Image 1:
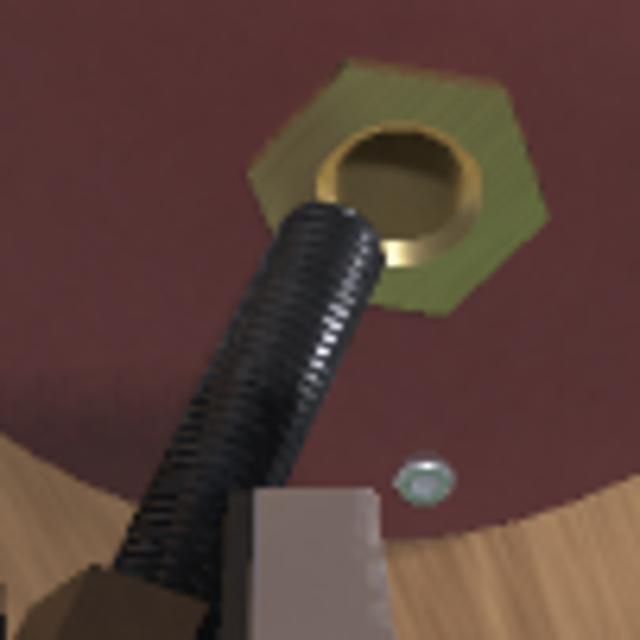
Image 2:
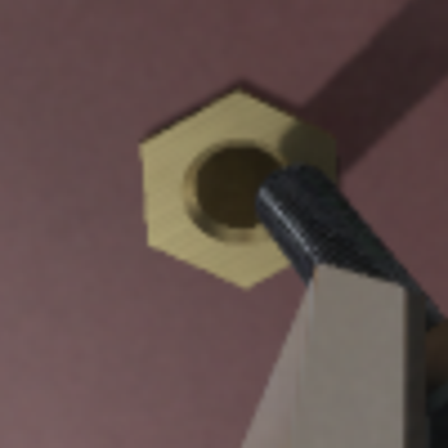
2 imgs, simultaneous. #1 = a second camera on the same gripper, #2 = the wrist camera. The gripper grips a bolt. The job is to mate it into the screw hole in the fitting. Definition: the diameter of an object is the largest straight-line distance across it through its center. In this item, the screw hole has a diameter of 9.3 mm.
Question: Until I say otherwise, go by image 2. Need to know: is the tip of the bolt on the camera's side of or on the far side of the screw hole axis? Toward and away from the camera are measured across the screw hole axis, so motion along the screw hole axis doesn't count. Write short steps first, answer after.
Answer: Image 2: leading end at (293, 198), screw hole at (241, 192)
Image 1: leading end at (333, 243), screw hole at (399, 196)
Let g be the gap along the axis, d the offset away from image 2's camera, and s the offset to the right in image 2
s ≈ 5.0 mm
In image 2 it looks 0.2 mm out along the axis: 0.43 g + 0.9 d - 0.03 s = 0.2
In image 1 it looks 2.9 mm out along the axis: 0.55 g - 0.82 d + 0.16 s = 2.9
Solving: g = 2.6 mm, d = -0.8 mm
So: Camera's side
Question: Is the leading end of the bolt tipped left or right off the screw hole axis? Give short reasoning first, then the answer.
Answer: Leading end at (293, 198)
30 mm back along its center line: (408, 345)
If it were straight, that would be at (290, 356)
The difference has a component of 118.0 px right
At about 12.24 px/mm, that's 118.0 / 12.24 = 9.6 mm
Its tail end leans asin(9.6 / 30) = 19° that way, so its leading end points left
So: Left
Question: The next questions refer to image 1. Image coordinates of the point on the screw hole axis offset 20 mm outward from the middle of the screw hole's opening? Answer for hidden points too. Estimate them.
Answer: (407, 373)
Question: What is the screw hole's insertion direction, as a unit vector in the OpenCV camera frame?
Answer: [0.00, -0.72, 0.70]
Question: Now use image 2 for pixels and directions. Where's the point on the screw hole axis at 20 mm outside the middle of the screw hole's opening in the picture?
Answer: (233, 289)
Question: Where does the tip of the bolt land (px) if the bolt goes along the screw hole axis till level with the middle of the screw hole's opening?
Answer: (293, 187)
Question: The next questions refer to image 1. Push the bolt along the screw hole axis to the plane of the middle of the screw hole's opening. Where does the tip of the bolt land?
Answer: (332, 222)
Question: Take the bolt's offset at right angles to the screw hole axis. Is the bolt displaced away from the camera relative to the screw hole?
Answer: Yes
